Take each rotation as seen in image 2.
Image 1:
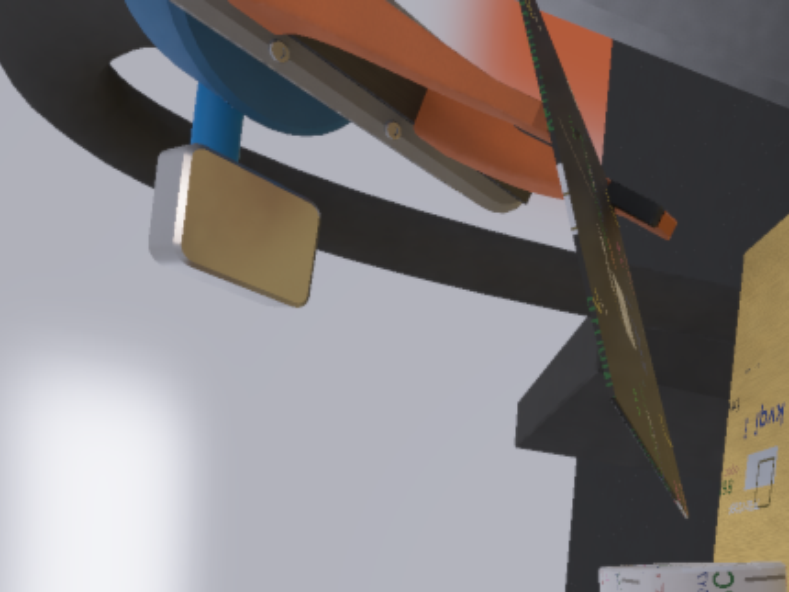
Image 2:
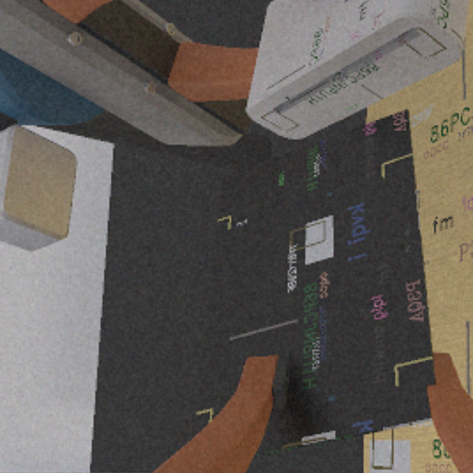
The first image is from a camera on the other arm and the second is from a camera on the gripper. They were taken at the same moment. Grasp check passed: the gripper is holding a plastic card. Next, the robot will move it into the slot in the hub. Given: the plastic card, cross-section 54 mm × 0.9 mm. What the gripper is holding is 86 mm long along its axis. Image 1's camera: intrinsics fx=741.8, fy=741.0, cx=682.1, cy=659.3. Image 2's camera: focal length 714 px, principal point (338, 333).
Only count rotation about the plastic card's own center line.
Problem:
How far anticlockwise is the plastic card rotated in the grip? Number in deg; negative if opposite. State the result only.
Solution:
23
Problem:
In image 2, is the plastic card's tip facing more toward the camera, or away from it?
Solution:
away
